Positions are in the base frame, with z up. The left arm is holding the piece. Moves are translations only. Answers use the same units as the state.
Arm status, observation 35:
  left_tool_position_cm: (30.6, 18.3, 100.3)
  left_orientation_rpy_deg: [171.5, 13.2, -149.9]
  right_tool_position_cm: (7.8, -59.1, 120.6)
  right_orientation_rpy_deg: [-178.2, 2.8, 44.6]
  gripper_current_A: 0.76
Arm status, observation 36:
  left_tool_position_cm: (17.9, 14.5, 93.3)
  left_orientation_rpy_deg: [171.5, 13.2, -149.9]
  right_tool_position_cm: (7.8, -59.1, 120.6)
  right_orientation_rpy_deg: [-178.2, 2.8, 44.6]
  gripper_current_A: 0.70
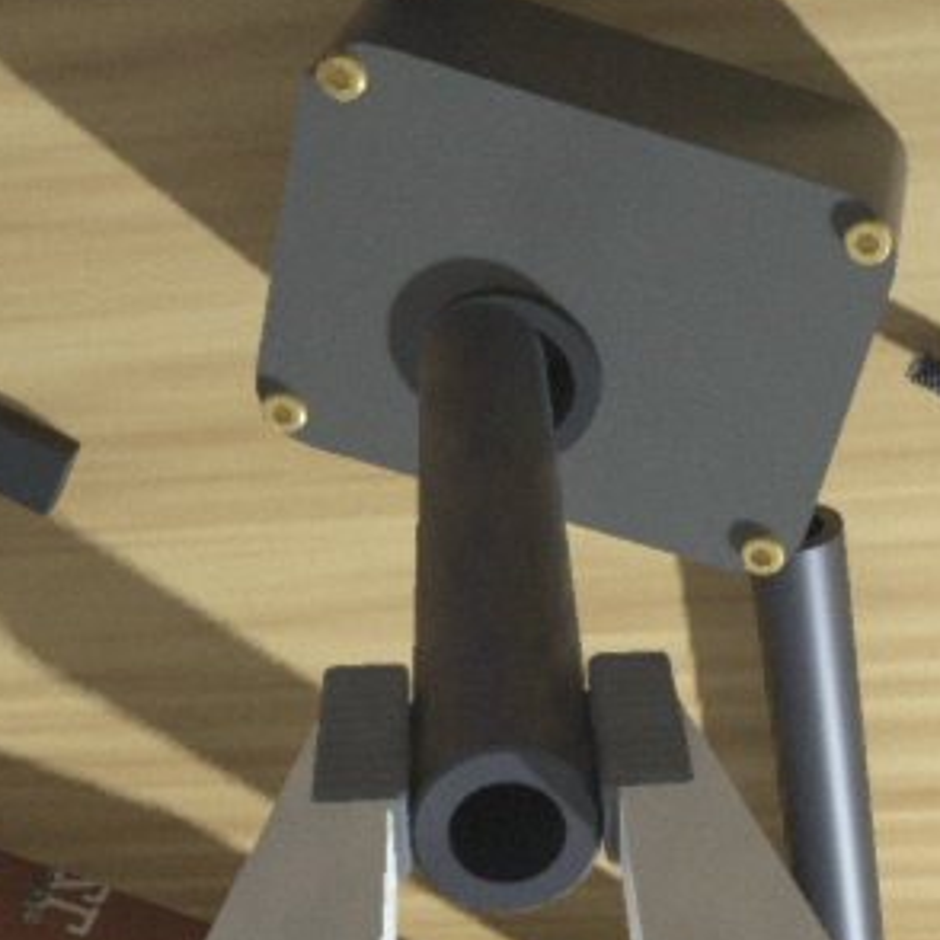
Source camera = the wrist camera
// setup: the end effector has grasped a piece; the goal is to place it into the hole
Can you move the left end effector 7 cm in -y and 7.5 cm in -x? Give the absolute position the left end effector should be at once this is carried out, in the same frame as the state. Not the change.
(10.4, 7.5, 93.3)
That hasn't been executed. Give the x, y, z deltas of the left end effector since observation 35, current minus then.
(-12.7, -3.8, -7.0)
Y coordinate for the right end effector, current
-59.1 cm
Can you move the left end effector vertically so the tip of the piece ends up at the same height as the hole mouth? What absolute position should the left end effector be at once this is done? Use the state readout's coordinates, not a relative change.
(17.9, 14.5, 91.2)
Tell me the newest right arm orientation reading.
[-178.2, 2.8, 44.6]
